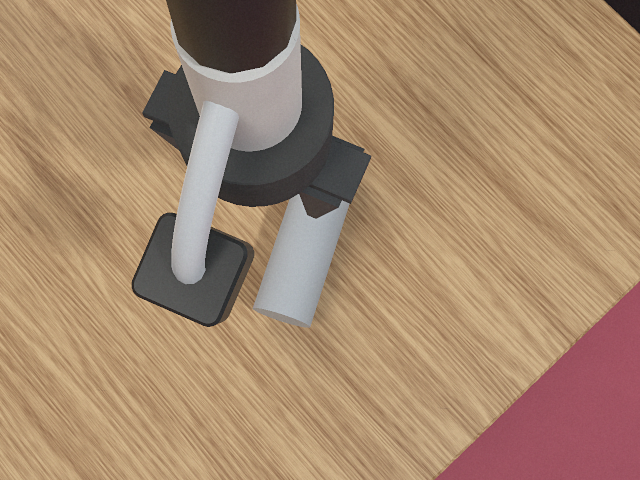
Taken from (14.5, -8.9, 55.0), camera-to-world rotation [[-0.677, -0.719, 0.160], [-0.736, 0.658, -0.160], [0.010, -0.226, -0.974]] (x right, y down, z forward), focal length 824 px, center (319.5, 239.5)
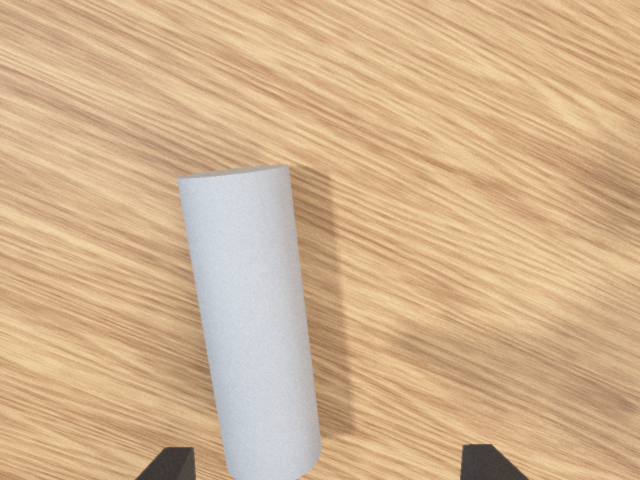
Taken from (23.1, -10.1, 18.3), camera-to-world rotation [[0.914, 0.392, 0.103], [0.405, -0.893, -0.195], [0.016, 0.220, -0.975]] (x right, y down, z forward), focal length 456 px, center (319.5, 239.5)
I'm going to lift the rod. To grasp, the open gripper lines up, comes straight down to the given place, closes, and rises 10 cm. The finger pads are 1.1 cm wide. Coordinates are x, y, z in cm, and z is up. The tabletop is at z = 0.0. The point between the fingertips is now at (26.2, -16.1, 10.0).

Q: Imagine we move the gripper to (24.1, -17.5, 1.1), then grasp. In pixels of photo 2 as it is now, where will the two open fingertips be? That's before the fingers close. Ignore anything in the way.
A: (189, 319) and (328, 318)

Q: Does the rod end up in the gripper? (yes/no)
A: yes
